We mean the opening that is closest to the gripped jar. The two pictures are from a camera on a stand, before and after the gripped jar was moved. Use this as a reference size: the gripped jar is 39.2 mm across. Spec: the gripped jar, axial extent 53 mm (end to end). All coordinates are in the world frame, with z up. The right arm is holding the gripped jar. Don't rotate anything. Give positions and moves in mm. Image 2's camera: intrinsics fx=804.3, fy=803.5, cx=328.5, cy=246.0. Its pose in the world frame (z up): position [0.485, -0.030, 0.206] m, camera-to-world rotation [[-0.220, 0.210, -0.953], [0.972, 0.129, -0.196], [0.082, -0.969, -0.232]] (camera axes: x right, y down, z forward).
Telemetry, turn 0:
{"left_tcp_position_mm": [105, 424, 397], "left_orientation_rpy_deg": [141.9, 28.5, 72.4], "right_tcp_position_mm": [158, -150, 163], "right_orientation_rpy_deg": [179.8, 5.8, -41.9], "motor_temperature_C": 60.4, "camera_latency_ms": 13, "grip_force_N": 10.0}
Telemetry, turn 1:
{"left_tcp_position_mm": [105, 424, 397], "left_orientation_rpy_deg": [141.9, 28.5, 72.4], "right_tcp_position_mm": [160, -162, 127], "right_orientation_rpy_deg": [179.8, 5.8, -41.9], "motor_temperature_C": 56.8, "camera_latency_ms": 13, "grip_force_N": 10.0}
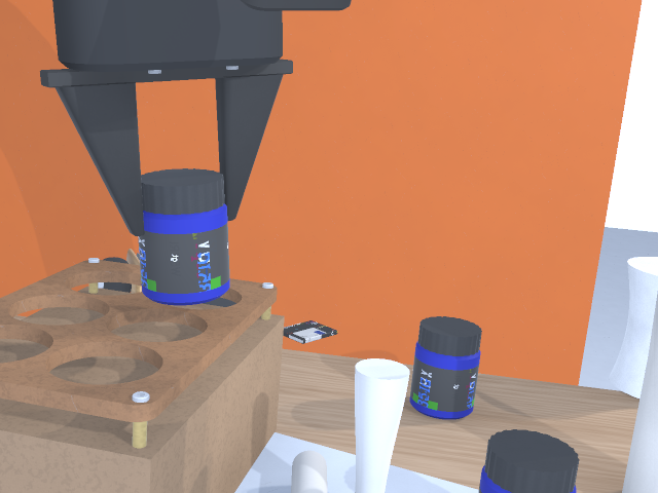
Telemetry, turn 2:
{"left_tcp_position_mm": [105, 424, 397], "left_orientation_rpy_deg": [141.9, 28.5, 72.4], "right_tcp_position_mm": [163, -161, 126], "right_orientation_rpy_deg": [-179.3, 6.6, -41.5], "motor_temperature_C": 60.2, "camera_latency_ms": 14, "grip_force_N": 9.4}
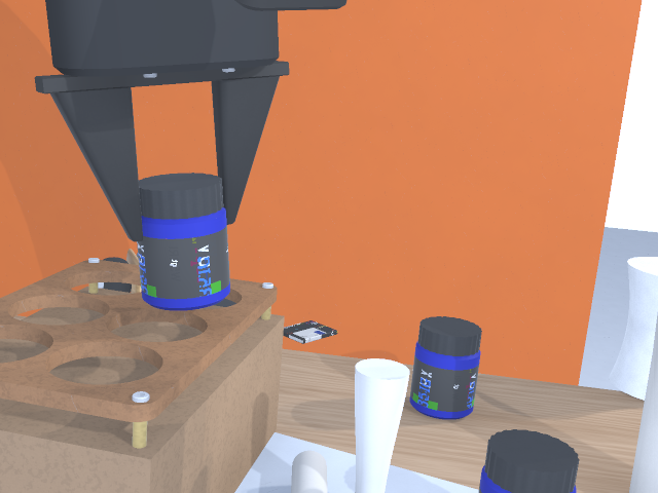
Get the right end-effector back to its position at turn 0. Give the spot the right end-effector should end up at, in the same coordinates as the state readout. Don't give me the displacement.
[158, -150, 163]
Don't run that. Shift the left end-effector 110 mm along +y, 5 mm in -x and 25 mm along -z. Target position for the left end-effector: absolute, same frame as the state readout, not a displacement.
[100, 534, 372]
